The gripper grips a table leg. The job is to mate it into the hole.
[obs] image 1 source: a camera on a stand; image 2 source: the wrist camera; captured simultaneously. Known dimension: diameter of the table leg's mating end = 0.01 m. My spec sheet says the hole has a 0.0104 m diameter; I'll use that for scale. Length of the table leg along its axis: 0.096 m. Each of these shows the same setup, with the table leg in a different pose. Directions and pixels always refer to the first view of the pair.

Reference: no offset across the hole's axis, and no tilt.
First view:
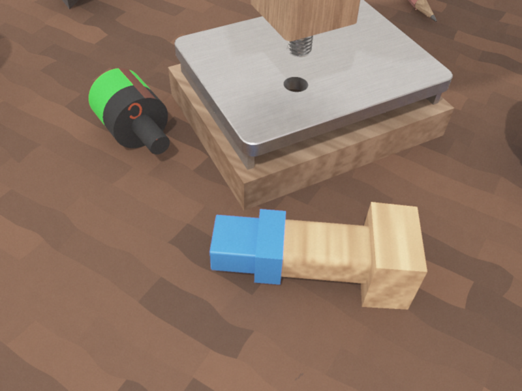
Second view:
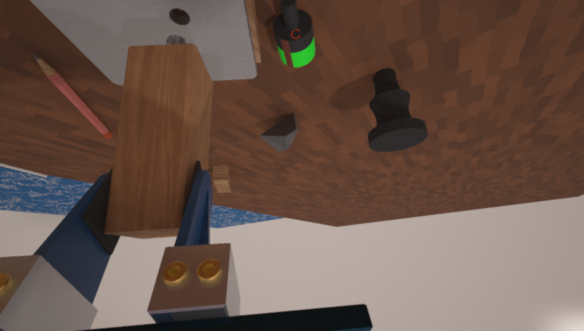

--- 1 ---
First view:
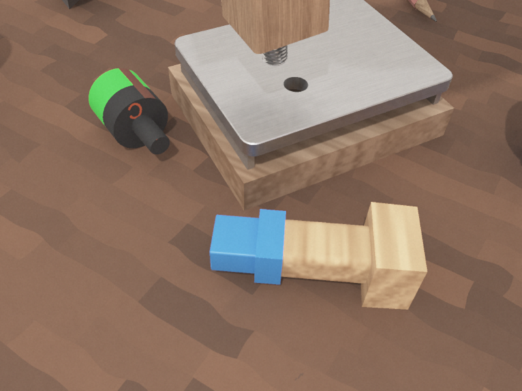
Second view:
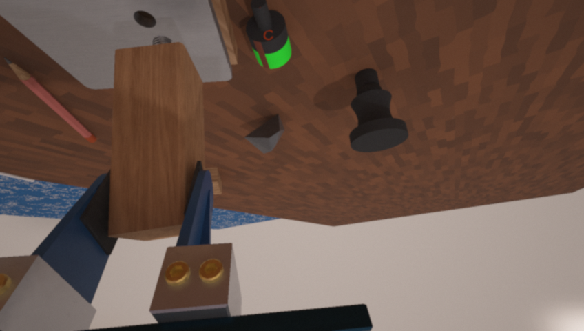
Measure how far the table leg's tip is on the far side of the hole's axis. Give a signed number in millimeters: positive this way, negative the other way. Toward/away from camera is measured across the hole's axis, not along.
-4.4
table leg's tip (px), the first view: (275,59)
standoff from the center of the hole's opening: 14.7 mm

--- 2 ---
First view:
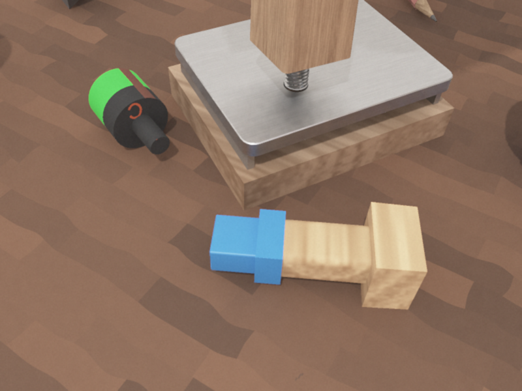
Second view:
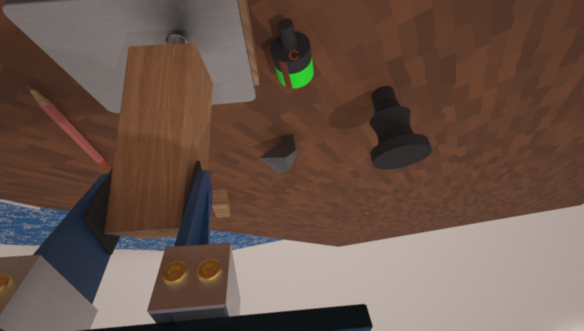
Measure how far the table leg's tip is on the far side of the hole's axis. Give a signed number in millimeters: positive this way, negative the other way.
-2.7
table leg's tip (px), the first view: (295,84)
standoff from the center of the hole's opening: 2.2 mm
